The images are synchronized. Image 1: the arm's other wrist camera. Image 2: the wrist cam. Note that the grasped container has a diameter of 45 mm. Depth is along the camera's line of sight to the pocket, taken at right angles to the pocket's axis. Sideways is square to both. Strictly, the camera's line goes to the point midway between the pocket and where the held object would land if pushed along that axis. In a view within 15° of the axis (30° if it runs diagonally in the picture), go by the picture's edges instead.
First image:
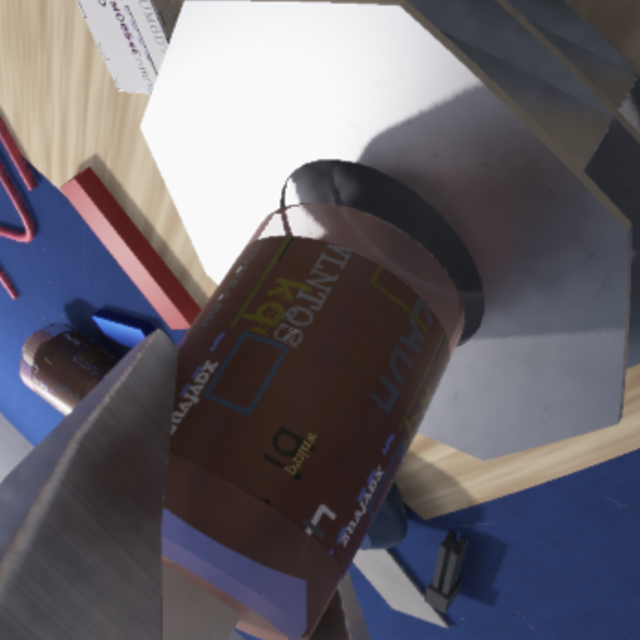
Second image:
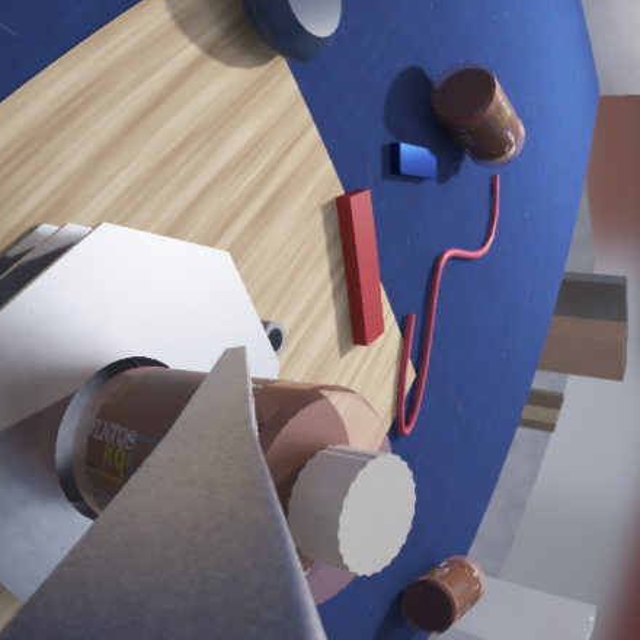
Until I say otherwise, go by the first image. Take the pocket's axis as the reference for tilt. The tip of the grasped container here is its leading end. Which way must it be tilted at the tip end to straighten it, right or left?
right

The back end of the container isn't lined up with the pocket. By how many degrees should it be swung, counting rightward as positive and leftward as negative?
-10°

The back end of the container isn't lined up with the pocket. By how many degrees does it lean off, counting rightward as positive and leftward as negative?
+10°
